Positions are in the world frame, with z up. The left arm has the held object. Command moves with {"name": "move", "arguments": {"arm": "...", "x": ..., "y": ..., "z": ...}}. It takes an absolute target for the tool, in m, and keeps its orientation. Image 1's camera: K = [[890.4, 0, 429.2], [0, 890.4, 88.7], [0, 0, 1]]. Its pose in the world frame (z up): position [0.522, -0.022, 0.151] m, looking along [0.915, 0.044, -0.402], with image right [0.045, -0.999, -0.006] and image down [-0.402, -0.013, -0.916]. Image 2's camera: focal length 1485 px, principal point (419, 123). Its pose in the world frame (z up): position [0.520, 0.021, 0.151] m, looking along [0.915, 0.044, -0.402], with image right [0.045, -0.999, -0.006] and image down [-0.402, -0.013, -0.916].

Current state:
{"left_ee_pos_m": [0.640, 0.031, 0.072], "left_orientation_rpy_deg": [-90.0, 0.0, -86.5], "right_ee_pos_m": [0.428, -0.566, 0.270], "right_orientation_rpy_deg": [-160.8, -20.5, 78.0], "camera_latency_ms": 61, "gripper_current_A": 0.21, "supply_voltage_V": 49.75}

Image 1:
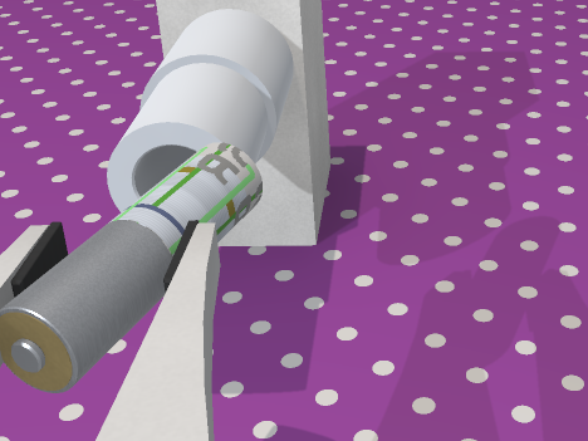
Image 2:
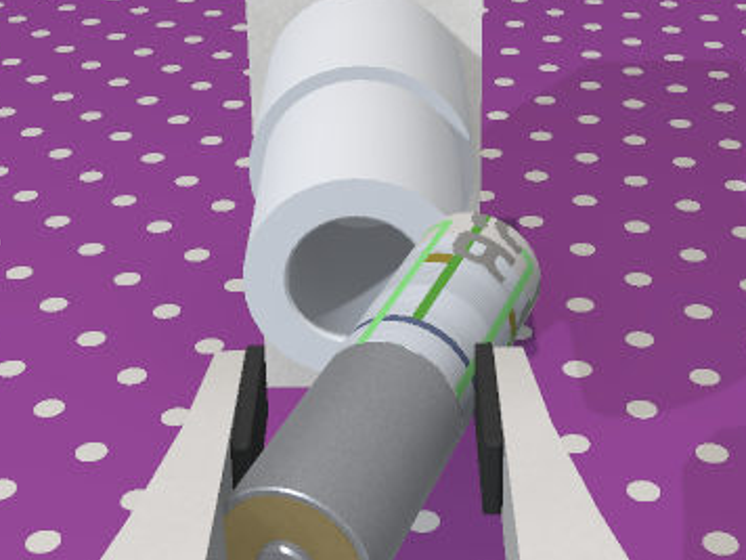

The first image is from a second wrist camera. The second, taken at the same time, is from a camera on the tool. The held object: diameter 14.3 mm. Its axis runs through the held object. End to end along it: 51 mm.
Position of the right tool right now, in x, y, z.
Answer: [0.428, -0.566, 0.270]
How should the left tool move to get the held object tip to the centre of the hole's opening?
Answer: {"name": "move", "arguments": {"arm": "left", "x": 0.652, "y": 0.046, "z": 0.063}}
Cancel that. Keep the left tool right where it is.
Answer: {"name": "move", "arguments": {"arm": "left", "x": 0.640, "y": 0.031, "z": 0.072}}
